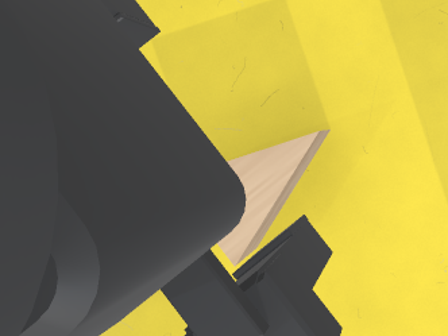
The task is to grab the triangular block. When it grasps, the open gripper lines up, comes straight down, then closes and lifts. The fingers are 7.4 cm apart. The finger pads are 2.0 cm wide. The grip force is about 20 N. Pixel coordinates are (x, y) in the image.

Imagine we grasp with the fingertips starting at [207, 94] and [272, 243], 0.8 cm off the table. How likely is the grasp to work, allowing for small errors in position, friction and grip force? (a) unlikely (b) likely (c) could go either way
b
